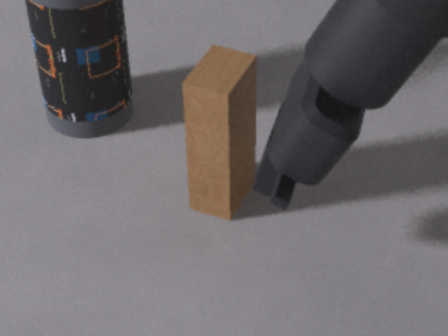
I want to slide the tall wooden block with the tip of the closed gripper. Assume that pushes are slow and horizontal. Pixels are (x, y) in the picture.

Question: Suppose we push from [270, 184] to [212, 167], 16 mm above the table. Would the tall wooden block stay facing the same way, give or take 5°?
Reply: No
